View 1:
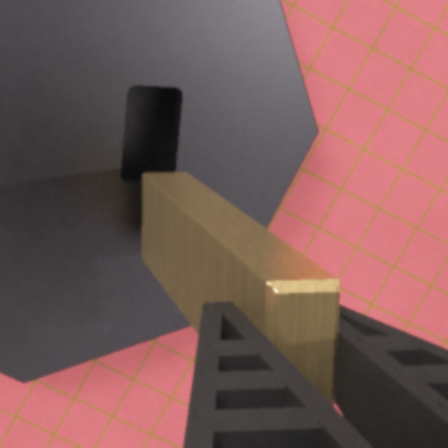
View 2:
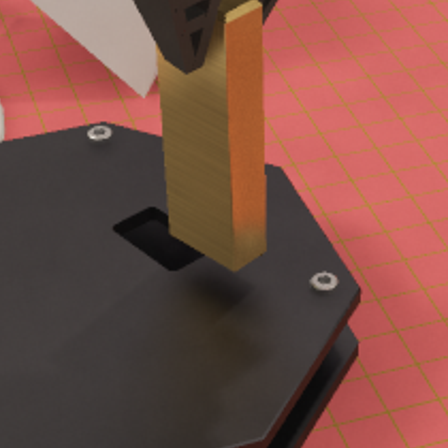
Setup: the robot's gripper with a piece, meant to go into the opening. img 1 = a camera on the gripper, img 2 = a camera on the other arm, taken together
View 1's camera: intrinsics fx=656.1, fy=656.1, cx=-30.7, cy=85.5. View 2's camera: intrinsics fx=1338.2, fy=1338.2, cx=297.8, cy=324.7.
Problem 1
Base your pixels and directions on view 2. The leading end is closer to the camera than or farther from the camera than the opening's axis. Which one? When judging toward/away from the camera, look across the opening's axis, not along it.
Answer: Closer
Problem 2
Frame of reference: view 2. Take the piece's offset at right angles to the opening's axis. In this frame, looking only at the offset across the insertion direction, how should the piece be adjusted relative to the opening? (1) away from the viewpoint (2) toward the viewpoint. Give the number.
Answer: 1
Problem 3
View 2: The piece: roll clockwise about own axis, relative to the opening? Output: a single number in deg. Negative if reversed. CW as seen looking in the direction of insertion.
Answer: -4
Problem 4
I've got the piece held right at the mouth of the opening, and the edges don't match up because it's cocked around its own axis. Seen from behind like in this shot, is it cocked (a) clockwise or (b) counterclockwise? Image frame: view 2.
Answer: b
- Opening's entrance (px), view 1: (151, 135)
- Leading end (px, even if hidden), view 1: (162, 215)
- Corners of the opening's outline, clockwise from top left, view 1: (127, 84), (183, 87), (174, 185), (119, 182)
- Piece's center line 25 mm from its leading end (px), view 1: (206, 258)
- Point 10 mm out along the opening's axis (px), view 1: (165, 144)
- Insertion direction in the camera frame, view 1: [-0.02, -0.12, 0.99]
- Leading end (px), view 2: (217, 246)
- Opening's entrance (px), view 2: (162, 238)
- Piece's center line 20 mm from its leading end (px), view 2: (214, 166)
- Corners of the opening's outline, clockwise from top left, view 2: (108, 227), (152, 204), (217, 248), (172, 273)
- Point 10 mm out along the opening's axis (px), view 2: (159, 200)
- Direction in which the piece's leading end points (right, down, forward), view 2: [0.00, 0.75, 0.66]
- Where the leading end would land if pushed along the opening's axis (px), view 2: (218, 267)
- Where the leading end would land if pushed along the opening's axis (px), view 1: (154, 207)
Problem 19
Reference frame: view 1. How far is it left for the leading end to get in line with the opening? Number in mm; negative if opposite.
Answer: 1.3
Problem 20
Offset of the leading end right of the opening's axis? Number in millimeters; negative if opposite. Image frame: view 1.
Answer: 1.3
